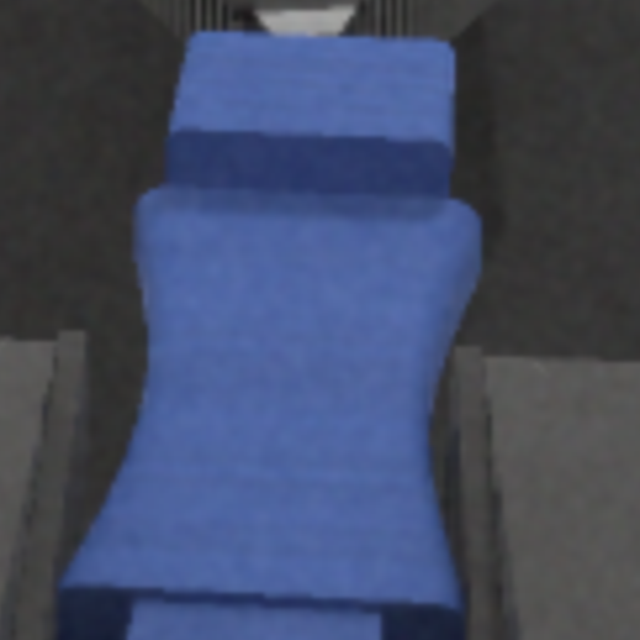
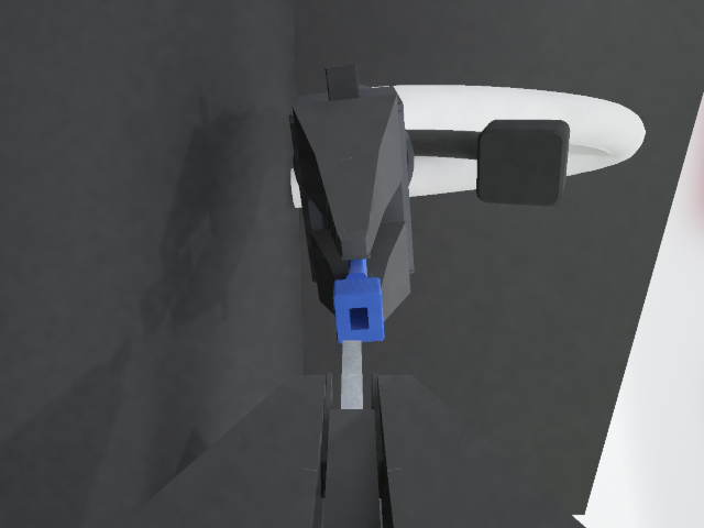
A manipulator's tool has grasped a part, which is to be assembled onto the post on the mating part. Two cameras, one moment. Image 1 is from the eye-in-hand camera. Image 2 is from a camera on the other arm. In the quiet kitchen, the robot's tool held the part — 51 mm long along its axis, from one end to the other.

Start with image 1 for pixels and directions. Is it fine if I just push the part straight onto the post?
No. Tilt the part's tail end 3° right, pivoting on its leading end. Twist it 4° counterclockwise, as seen from its tail end. Shift the part 0.6 mm left and 1.7 mm to the far side. Then slide it straight on.
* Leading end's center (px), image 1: (320, 136)
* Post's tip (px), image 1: (308, 52)
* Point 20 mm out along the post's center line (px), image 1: (304, 260)
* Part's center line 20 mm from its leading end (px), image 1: (290, 379)
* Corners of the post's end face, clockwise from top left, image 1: (275, 37), (338, 34), (341, 67), (278, 70)
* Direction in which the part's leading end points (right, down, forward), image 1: [0.07, -0.39, 0.92]
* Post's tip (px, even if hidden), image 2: (351, 348)
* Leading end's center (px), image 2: (359, 318)
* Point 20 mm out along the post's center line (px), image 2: (351, 305)
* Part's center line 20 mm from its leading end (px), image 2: (357, 285)
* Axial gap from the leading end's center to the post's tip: 11.7 mm
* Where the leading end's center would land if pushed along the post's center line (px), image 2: (359, 345)
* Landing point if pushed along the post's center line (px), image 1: (321, 23)
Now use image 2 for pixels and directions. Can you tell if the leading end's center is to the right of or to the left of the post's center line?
Right
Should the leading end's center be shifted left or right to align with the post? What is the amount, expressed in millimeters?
Left, 1.7 mm
